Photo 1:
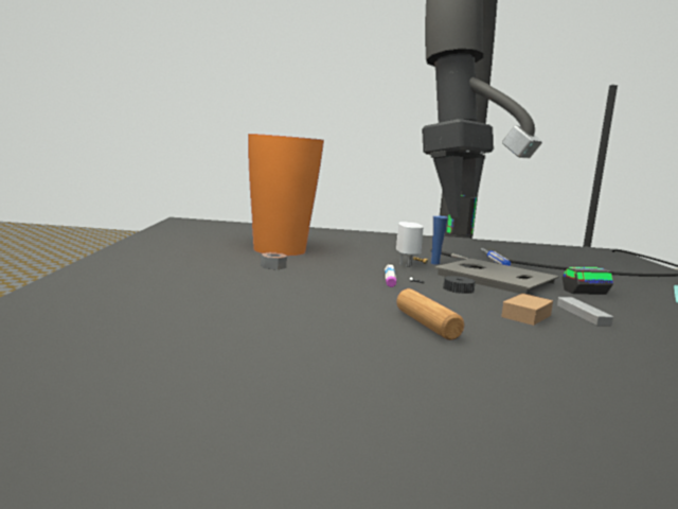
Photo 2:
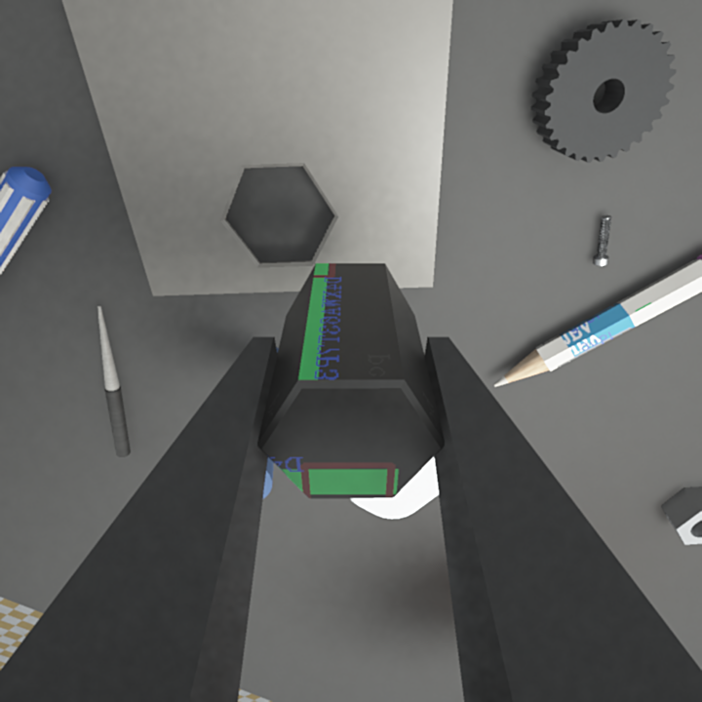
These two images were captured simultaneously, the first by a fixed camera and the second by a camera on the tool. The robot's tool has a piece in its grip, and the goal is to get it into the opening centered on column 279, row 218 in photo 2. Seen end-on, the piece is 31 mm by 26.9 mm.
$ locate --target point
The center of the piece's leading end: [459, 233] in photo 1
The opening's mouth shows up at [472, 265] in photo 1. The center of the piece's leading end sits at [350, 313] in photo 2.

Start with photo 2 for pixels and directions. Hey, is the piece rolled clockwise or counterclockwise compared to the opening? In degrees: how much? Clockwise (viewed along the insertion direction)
clockwise, 2°

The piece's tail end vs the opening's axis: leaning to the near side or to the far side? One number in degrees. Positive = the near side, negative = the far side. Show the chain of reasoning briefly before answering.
Leading end at [350, 313]
30 mm back along its center line: [350, 392]
If it were straight, that would be at [350, 391]
The difference has a component of 1.5 px to the far side
At about 4.24 px/mm, that's 1.5 / 4.24 = 0.4 mm
Its tail end leans asin(0.4 / 30) = 1° that way, so its leading end points to the near side
=> -1

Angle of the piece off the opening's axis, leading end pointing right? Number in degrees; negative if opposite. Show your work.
Leading end at [350, 313]
30 mm back along its center line: [350, 392]
If it were straight, that would be at [350, 391]
The difference has a component of 1.0 px right
At about 5.28 px/mm, that's 1.0 / 5.28 = 0.2 mm
Its tail end leans asin(0.2 / 30) = 0° that way
=> 0

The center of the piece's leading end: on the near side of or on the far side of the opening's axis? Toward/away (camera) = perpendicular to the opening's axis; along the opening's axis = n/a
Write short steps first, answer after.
Photo 2: leading end at [350, 313], opening at [279, 218]
Photo 1: leading end at [459, 233], opening at [472, 265]
Let g be the gap along the axis, d the offset away from photo 2's camera, and s the offset to the right in photo 2
s ≈ 23.3 mm
In photo 2 it looks 12.9 mm out along the axis: 0.33 g + 0.92 d - 0.23 s = 12.9
In photo 1 it looks 36.0 mm out along the axis: 0.98 g + 0.12 d - 0.14 s = 36.0
Solving: g = 39.4 mm, d = 5.7 mm
=> far side

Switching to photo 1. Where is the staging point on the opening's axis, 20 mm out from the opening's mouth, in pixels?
[474, 249]

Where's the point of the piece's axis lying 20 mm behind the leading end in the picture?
[461, 216]

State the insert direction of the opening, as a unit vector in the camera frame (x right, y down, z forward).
[-0.08, 0.98, 0.19]

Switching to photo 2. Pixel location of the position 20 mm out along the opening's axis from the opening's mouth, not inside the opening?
[269, 242]

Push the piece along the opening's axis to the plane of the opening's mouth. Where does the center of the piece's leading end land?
[350, 252]

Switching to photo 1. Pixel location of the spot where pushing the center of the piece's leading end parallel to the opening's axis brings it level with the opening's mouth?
[455, 266]

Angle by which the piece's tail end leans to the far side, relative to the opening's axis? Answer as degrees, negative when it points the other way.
0
